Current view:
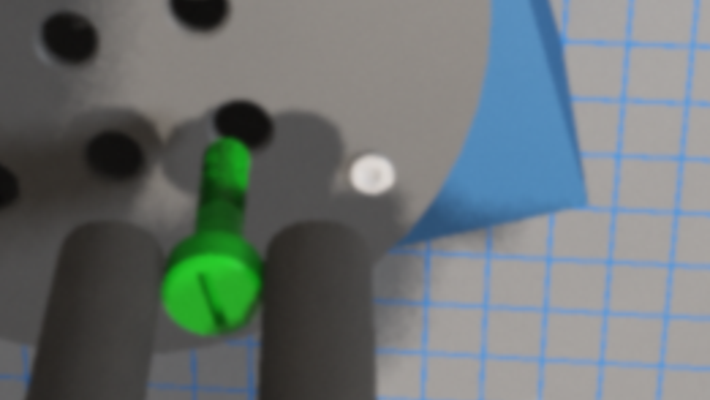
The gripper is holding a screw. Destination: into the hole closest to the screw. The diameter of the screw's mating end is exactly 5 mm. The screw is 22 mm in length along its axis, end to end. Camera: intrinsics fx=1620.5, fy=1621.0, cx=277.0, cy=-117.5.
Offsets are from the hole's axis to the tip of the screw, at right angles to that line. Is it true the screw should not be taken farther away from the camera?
No

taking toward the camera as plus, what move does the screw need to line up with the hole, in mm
-1 mm

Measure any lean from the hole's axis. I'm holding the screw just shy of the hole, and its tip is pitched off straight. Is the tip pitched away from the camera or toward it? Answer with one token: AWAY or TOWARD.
TOWARD

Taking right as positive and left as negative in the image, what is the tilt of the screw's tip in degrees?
-5°

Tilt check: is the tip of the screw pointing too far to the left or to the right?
left

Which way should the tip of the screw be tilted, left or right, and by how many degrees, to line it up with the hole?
Right, 5 degrees

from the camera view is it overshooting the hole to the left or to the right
to the left

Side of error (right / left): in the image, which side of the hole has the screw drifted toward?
Left

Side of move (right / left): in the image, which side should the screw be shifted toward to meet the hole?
Right
